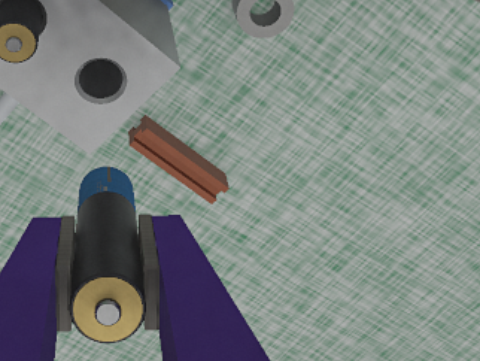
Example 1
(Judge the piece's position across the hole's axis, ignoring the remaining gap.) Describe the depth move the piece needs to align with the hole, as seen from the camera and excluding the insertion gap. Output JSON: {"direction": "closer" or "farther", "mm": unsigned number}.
{"direction": "farther", "mm": 1}

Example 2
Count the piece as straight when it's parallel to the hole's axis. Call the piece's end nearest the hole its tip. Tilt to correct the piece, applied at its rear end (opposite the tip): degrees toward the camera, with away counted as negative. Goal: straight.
-16°

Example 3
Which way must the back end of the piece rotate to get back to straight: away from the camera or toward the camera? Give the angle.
Away from the camera, 16°

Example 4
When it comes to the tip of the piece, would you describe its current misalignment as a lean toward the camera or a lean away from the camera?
Away

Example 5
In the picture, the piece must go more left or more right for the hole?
More left

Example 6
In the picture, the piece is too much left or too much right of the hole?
Too much right

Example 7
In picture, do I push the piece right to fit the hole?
No
